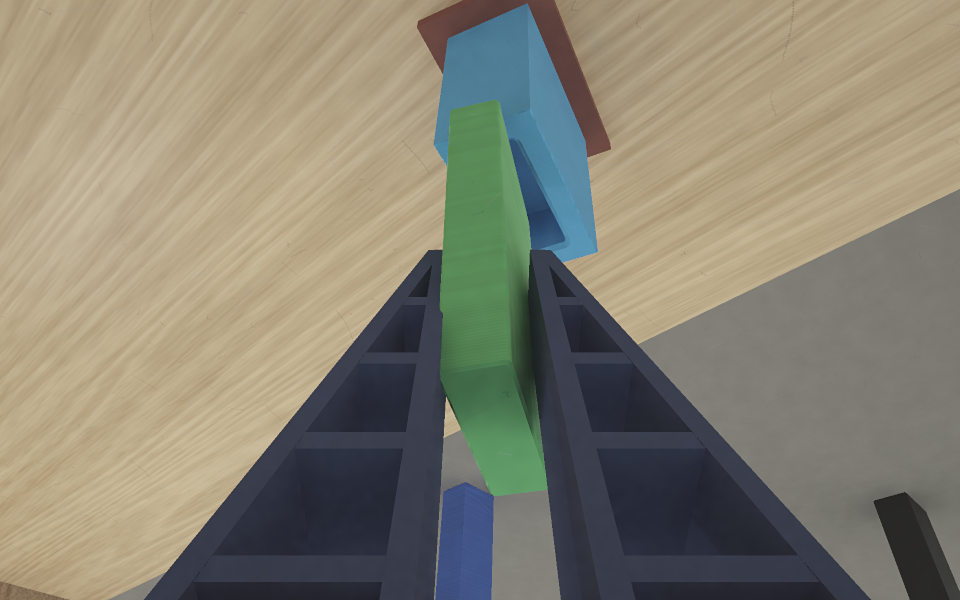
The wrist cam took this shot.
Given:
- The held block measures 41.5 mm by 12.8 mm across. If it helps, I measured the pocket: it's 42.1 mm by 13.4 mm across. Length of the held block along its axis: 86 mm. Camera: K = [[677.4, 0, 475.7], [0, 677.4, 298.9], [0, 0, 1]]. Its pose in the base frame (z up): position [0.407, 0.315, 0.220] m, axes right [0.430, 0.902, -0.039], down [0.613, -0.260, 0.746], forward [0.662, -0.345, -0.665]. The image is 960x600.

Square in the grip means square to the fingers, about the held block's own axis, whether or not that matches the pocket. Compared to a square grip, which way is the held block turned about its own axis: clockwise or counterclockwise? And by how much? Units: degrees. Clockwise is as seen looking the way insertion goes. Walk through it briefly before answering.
Across its tip, its midline runs from [471, 175] to [513, 166]
Square in the fingers, that would run from [470, 170] to [513, 170]
So it's rolled about 14° counterclockwise
Answer: Counterclockwise, 14 degrees

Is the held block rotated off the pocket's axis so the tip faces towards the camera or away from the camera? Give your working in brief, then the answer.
If it were straight, the held block would be seen about 38° from end-on
It's seen about 34° from end-on
Its rear end leans 38 - 34 = 4° towards the camera, so its tip points away from the camera
Answer: Away

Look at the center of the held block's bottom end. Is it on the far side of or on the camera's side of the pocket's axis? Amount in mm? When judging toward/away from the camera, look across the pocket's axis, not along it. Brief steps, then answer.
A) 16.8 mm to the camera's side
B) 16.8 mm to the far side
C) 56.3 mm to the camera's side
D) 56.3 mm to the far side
Tip at [492, 170], pocket at [521, 203]
Gap along the axis ≈ 6.6 mm
Pushed straight in, it lands at [492, 156]
Its miss has a component of 46.6 px towards the camera
Scale that way ≈ 2.77 px/mm
Offset = 46.6 / 2.77 = 16.8 mm
Answer: A

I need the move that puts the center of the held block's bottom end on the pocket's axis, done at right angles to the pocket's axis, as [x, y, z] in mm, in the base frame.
[18.8, 0.8, 0.0]

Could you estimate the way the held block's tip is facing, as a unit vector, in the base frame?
[0.04, -0.06, -1.00]

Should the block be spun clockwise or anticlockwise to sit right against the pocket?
anticlockwise

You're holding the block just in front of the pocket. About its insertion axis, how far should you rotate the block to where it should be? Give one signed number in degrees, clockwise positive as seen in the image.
-11°

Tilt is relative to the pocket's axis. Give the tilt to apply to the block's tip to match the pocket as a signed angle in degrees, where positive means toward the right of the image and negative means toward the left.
+2°

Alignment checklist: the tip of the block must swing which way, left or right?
right

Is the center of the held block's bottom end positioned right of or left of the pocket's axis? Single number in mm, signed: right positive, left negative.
-8.5

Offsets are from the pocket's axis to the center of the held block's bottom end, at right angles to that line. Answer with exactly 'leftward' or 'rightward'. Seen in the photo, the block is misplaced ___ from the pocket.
leftward

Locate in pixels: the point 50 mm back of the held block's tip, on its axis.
[495, 300]

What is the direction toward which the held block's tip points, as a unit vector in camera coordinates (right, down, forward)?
[0.00, -0.70, 0.71]

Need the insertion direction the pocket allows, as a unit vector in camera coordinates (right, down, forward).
[0.04, -0.75, 0.67]

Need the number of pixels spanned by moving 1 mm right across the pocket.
3.4
